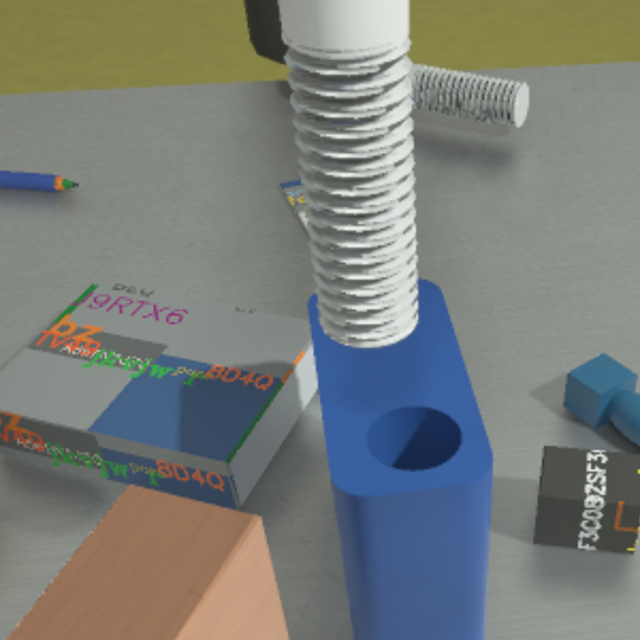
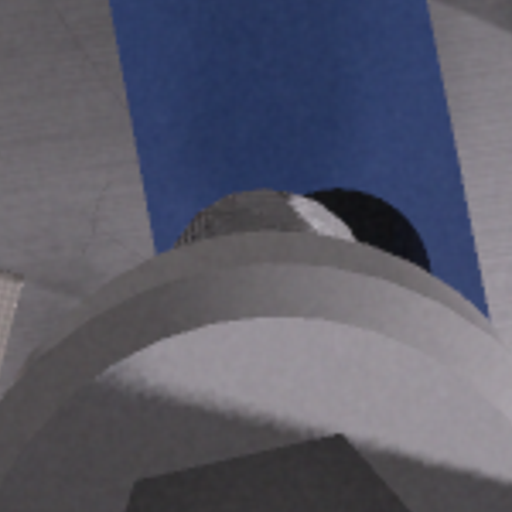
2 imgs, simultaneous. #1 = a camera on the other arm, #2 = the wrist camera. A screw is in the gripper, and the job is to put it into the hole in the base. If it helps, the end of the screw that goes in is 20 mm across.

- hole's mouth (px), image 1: (414, 437)
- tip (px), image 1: (369, 320)
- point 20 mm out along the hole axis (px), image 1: (411, 363)
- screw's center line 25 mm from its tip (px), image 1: (359, 201)
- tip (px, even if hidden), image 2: (266, 290)
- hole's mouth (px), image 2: (338, 284)
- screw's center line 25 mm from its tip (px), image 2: (267, 332)
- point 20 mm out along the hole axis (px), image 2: (346, 311)
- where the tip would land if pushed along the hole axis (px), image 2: (265, 254)
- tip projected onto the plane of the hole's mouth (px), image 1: (378, 427)
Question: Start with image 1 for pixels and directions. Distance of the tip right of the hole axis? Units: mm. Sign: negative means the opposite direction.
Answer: -8
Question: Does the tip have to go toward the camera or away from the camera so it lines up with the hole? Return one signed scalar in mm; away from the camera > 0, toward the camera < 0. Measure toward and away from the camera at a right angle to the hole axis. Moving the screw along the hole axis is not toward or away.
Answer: -4
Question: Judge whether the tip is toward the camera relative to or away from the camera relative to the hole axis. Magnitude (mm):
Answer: 4 mm away
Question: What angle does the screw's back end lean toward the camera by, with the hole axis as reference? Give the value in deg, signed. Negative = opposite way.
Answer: 0.0
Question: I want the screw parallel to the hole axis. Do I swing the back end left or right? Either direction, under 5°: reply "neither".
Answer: neither
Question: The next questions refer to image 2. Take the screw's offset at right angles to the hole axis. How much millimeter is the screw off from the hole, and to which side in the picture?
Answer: 8 mm to the left
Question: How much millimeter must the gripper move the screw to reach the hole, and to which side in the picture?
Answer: 8 mm to the right
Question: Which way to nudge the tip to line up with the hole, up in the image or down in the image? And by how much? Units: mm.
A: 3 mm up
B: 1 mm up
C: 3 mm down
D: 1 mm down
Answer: C
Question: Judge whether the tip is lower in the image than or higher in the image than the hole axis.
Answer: higher
